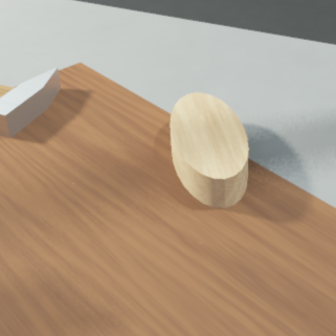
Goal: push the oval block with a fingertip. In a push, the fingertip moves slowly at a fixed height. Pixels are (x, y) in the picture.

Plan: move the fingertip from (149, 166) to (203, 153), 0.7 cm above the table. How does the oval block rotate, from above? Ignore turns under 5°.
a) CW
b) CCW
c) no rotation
c
